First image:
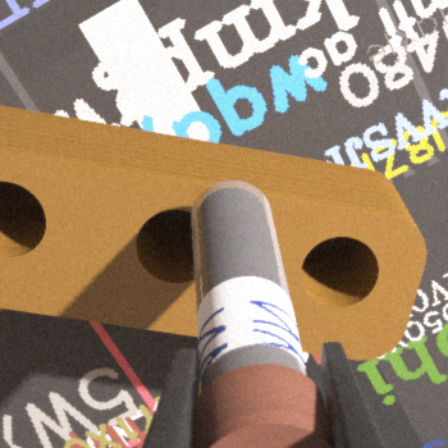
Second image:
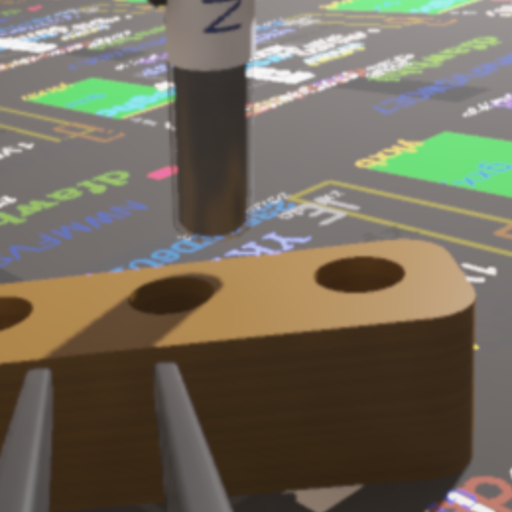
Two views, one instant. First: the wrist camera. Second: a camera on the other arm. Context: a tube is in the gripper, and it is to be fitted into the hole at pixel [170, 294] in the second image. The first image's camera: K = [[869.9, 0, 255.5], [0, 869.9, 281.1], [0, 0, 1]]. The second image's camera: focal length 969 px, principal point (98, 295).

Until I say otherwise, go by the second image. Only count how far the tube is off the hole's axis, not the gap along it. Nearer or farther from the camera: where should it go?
nearer

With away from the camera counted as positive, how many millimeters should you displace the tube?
-14 mm

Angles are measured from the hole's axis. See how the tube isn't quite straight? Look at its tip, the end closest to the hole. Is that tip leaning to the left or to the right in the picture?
Left

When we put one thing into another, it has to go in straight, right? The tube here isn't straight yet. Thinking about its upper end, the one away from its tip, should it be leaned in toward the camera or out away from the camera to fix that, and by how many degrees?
Out away from the camera, 8 degrees.

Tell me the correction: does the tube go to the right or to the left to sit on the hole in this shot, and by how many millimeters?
To the left, 11 millimeters

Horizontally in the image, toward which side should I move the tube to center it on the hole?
The left.

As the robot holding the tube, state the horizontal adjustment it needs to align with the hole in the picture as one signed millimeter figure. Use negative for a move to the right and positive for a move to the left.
+11 mm
